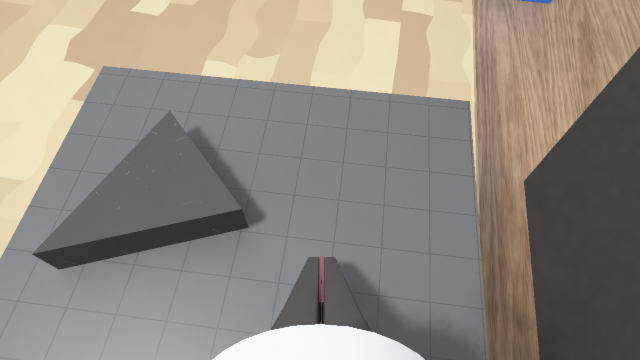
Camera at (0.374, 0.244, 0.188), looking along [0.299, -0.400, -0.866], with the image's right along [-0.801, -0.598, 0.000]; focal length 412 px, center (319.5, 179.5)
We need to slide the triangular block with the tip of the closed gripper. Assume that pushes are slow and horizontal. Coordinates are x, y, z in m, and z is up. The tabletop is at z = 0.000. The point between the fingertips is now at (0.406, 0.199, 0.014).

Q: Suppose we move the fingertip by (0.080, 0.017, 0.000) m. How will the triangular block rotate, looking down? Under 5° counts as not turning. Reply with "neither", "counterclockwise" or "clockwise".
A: counterclockwise

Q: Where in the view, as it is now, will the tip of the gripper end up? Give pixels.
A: (164, 198)

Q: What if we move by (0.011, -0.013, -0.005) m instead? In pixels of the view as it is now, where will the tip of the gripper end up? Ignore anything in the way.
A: (319, 236)

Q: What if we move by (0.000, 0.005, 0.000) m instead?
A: (314, 278)

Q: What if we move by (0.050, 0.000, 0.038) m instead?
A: (219, 163)
